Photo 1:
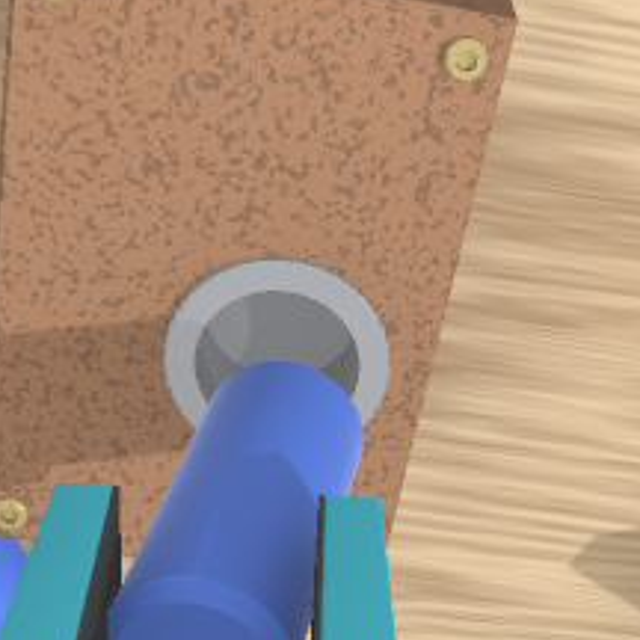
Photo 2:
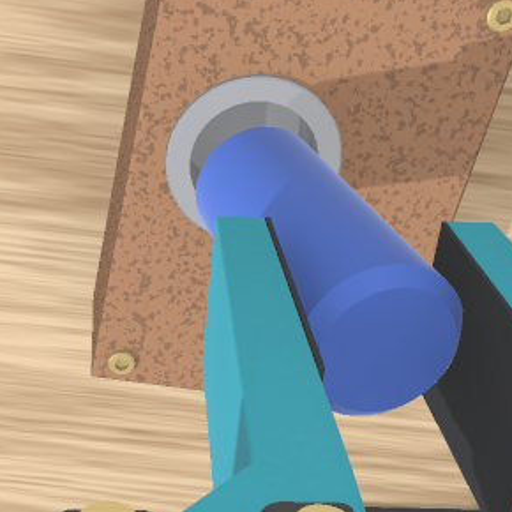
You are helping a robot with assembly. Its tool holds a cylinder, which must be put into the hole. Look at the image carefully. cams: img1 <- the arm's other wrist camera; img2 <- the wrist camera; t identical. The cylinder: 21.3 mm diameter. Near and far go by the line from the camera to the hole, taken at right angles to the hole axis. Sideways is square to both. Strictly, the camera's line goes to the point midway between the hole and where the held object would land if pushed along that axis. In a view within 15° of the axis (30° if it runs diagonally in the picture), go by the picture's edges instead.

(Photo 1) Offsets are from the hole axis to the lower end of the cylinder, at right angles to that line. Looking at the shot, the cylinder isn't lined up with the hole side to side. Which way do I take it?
Left

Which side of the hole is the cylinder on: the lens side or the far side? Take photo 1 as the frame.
the far side

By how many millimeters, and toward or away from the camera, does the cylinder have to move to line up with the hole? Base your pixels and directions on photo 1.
2 mm toward the camera.

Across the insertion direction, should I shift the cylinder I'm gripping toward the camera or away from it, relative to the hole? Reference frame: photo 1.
I should shift it toward the camera.

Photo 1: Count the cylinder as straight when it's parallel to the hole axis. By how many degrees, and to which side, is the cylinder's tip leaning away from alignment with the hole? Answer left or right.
9 degrees, right

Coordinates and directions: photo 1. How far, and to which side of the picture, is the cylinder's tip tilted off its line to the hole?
9° to the right
